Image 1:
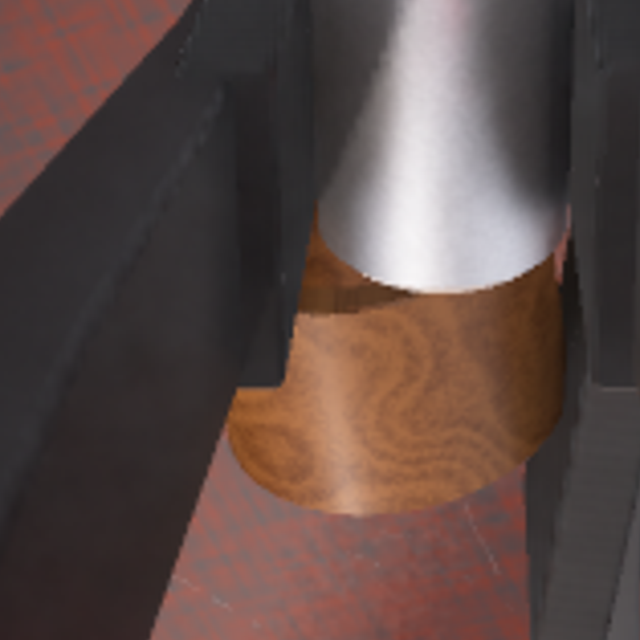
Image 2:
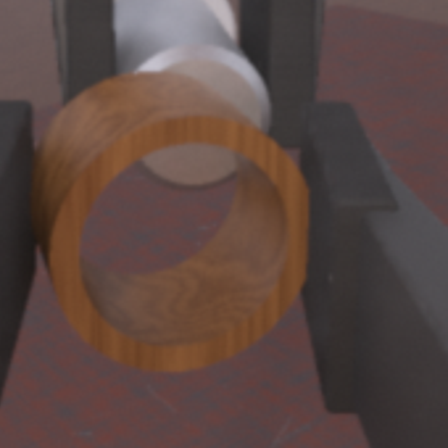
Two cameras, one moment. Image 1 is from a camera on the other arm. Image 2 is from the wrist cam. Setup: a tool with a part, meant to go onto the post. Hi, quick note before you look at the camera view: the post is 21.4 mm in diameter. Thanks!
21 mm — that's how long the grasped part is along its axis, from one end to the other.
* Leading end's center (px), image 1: (364, 202)
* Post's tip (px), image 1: (443, 231)
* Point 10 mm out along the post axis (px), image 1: (443, 328)
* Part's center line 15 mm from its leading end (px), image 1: (388, 340)
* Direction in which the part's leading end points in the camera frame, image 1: [-0.13, -0.92, -0.37]
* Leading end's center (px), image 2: (145, 186)
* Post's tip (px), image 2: (196, 122)
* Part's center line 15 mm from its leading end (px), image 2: (173, 228)
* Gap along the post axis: 2 mm
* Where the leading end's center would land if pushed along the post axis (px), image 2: (144, 180)
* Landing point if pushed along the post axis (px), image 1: (364, 180)
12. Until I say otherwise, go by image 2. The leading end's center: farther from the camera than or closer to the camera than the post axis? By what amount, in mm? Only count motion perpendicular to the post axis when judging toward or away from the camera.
5 mm farther
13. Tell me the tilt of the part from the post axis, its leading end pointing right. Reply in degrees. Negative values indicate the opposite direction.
-7
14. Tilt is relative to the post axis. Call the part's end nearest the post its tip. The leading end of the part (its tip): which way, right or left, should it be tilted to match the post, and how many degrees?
Right, 7°
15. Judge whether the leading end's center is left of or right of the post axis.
Left
